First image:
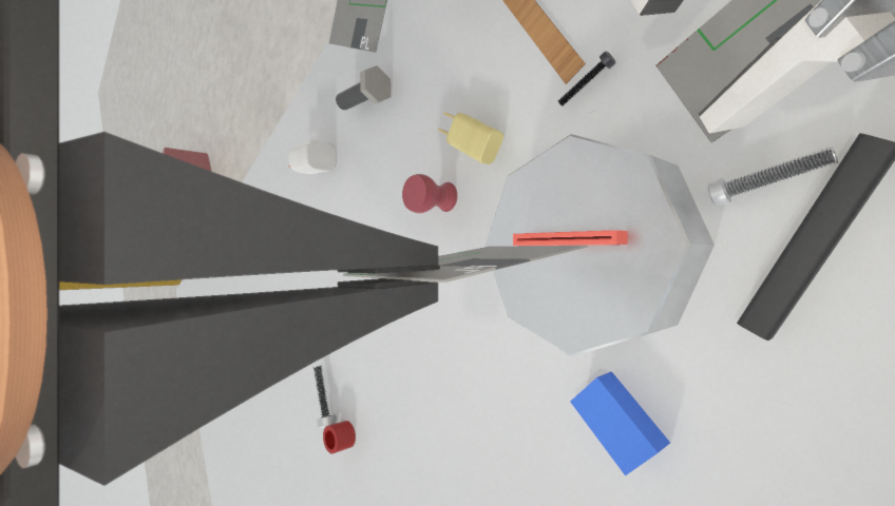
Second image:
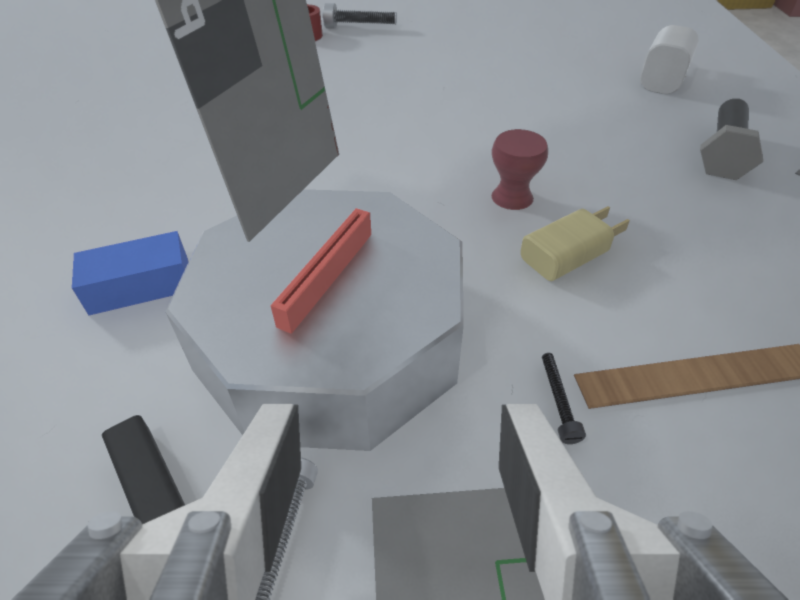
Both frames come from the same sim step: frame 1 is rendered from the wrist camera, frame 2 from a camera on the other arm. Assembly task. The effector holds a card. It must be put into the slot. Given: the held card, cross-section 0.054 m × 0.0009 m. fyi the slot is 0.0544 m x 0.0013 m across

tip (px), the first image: (535, 246)
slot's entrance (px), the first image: (560, 238)
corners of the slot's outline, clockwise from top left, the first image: (518, 238), (608, 235), (608, 238), (518, 240)
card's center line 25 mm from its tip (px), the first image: (501, 253)
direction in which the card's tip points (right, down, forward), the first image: [0.70, -0.13, 0.70]
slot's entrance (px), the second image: (324, 254)
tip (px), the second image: (297, 194)
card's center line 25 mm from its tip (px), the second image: (277, 124)
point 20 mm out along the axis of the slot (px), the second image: (318, 211)
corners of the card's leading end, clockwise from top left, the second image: (250, 239), (335, 156), (337, 156), (252, 239)
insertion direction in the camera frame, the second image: [0.01, 0.69, 0.73]
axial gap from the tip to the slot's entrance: 28.3 mm
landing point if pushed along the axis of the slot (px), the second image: (308, 257)
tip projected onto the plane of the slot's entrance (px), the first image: (566, 247)

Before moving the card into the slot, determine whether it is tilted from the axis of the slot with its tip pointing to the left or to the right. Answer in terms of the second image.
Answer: right

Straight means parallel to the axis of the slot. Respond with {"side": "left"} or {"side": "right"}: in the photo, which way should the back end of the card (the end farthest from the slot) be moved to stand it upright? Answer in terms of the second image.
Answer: {"side": "right"}

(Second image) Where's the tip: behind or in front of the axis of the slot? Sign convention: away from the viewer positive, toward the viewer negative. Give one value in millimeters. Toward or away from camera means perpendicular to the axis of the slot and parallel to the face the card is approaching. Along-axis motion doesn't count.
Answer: -0.4

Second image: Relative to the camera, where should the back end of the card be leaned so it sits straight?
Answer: Toward the camera

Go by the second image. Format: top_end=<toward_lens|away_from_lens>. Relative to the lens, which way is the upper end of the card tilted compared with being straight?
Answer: top_end=away_from_lens

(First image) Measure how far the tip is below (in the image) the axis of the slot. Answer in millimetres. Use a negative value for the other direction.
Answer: 4.3

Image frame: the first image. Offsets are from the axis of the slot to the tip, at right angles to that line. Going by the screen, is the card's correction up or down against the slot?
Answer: The correction is up on the screen.
